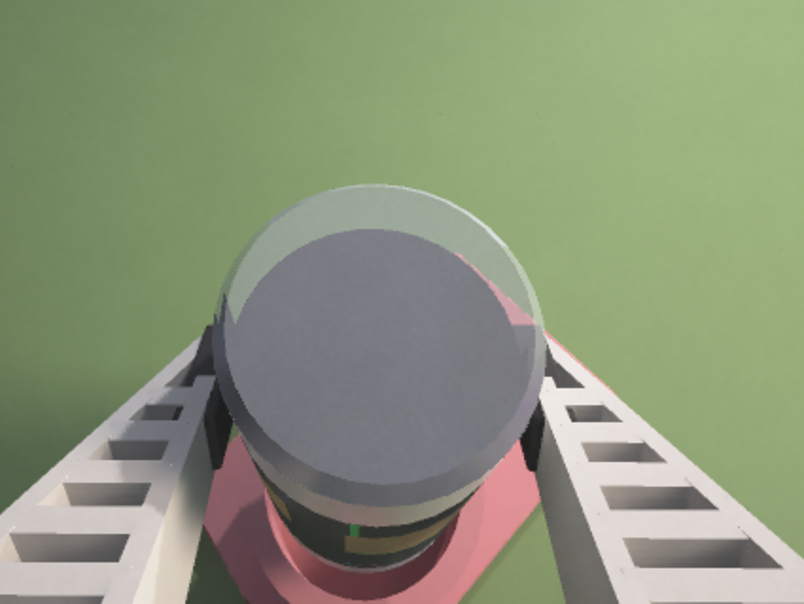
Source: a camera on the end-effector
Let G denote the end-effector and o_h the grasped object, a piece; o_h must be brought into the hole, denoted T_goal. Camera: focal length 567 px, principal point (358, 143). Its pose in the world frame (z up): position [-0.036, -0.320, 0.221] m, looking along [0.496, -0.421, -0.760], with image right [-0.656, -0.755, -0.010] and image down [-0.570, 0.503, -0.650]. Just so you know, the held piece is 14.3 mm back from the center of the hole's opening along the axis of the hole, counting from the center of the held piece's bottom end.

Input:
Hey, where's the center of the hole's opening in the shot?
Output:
(363, 474)
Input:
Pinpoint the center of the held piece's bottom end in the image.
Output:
(364, 453)
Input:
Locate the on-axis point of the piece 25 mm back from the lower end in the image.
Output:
(367, 423)
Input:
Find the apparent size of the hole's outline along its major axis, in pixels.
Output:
227
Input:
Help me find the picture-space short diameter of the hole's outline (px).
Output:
197
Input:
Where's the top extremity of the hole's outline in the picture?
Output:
(362, 373)
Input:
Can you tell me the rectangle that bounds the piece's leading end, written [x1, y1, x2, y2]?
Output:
[275, 364, 452, 562]
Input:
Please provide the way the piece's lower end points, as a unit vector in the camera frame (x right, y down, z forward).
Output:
[-0.02, 0.67, 0.75]
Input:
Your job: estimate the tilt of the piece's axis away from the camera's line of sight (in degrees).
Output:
13
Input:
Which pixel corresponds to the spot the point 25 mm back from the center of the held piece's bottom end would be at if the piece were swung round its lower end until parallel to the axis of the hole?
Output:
(364, 426)
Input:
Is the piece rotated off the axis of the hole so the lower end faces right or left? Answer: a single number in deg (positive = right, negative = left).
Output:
-2
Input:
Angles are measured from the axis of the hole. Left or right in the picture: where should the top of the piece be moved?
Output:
Left
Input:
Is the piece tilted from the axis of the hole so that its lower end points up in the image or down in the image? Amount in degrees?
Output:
1 deg down
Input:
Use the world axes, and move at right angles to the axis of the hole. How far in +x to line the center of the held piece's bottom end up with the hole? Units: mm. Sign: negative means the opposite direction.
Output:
-1.3
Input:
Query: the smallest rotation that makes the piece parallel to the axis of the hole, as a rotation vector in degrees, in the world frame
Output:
[-2, 0, 0]
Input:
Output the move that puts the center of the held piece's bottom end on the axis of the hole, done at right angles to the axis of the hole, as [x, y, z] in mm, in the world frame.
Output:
[-1.3, 1.5, 0.0]
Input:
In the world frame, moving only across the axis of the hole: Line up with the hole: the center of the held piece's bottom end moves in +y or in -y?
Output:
+y
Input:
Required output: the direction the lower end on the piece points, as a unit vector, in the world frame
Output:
[0.00, 0.04, -1.00]
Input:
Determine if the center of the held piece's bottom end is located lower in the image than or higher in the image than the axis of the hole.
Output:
Higher
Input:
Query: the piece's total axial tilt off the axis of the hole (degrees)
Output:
2
